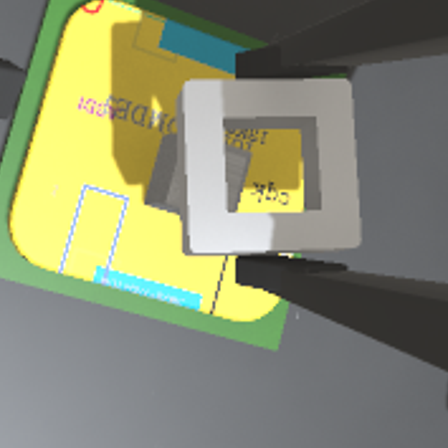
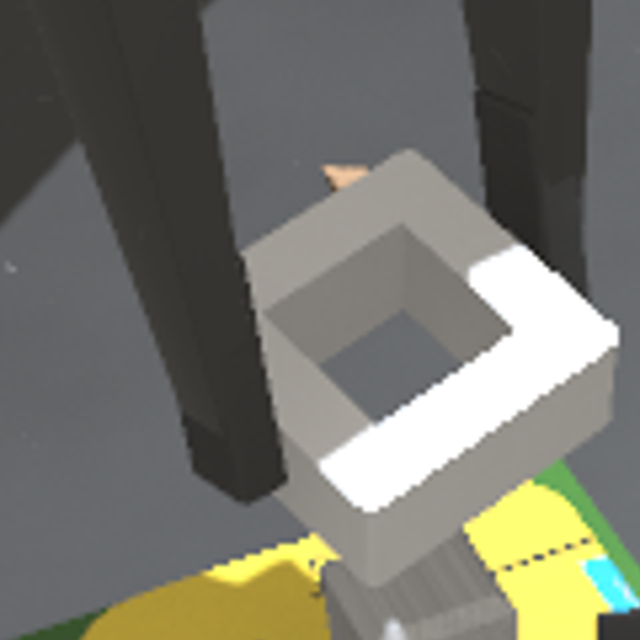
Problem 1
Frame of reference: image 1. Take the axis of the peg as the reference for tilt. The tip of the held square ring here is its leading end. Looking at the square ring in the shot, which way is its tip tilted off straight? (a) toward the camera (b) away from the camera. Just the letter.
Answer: b
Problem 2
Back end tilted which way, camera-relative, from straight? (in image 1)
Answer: Toward the camera.
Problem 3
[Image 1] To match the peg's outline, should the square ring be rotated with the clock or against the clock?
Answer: with
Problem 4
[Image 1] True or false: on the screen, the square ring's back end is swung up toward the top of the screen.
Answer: True
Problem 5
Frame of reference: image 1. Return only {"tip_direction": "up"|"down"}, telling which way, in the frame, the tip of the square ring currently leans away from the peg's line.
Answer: {"tip_direction": "down"}
